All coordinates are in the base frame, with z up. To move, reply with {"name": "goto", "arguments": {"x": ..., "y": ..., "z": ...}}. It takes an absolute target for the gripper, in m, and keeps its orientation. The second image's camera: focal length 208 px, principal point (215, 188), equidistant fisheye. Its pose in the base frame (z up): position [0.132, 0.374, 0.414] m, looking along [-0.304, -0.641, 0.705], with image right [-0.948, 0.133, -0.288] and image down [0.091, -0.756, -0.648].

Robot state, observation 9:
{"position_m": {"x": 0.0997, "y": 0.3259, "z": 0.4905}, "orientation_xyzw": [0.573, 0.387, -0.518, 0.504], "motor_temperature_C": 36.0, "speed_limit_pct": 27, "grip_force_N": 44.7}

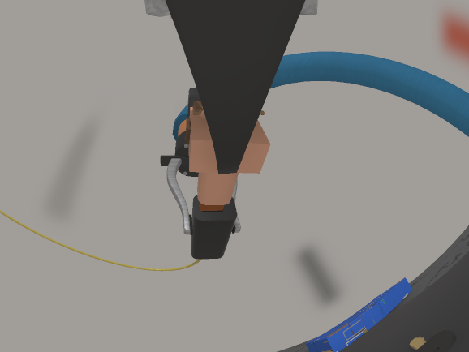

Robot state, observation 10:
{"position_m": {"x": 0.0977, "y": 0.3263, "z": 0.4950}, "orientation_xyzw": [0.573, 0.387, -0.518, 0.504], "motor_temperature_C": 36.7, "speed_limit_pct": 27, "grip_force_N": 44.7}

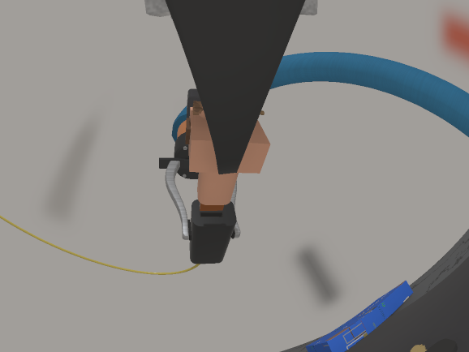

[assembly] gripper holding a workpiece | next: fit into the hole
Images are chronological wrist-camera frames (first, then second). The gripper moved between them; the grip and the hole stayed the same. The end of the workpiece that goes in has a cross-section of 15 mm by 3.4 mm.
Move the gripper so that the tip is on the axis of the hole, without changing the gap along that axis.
{"name": "goto", "arguments": {"x": 0.0951, "y": 0.3266, "z": 0.4978}}
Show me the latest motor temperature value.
36.7 C
